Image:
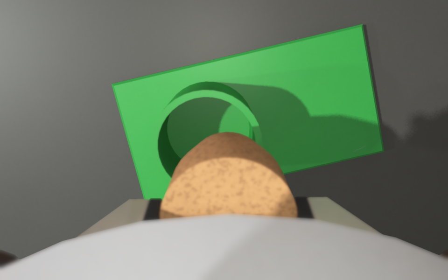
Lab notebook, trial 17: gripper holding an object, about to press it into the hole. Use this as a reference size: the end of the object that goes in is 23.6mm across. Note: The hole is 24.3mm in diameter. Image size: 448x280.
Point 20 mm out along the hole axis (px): [204, 166]
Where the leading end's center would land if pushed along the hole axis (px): [226, 157]
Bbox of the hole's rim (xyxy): [158, 97, 255, 192]
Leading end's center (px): [227, 168]

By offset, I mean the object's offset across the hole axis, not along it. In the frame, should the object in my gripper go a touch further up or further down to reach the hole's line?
up

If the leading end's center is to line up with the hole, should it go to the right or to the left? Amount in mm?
5 mm left

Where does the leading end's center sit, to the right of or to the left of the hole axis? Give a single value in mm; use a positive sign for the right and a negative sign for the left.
5

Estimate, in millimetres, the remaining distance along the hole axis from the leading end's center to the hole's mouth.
Hard to tell from nearly end-on: roughly 2 to 14 mm. A side view would help.
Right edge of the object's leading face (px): [266, 168]
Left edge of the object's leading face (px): [188, 168]
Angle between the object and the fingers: 0°
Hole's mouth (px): [206, 145]
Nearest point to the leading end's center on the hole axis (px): [205, 155]
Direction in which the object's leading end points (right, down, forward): [0.00, -0.36, 0.93]

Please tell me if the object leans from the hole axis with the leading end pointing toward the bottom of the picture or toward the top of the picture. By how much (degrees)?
9° up

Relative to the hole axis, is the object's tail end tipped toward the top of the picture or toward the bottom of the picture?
Down
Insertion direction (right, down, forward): [-0.02, -0.20, 0.98]
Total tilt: 9°
